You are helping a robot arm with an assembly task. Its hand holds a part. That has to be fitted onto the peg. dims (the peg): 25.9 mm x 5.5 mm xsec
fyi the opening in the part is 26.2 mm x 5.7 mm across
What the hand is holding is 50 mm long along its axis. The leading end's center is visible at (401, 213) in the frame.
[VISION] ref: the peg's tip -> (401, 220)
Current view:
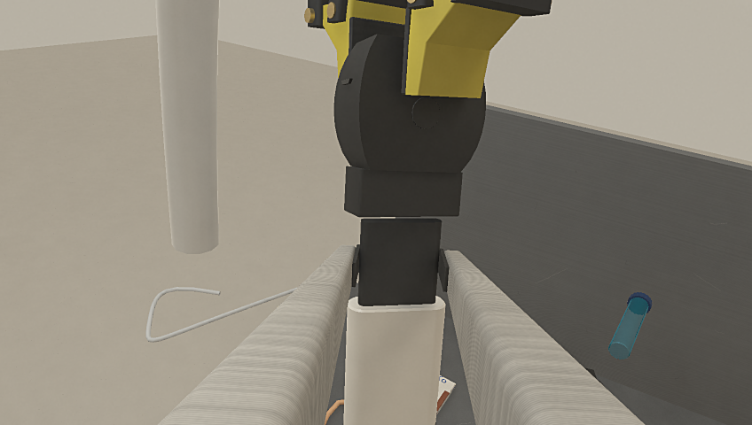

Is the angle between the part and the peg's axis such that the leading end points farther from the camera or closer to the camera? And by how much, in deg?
Closer, 5 deg

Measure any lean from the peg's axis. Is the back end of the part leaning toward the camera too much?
No

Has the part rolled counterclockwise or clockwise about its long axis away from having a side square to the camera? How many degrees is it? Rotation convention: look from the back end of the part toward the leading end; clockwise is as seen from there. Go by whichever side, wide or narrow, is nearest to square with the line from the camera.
Counterclockwise, 26 deg

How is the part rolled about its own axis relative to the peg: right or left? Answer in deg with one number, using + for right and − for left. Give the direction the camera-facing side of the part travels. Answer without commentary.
12

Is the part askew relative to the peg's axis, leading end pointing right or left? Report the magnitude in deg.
0 deg

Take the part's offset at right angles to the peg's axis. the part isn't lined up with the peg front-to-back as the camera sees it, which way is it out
forward, toward the camera

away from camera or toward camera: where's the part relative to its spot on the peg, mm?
toward camera, 3 mm

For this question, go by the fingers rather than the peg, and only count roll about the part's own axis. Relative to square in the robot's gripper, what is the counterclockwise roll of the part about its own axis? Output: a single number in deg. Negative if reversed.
-13
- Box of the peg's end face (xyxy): [360, 218, 441, 222]
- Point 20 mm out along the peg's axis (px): (405, 157)
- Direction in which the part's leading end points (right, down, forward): [-0.06, 0.99, 0.16]
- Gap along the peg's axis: 3 mm
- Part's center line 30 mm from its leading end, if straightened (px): (407, 114)
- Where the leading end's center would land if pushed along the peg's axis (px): (401, 222)
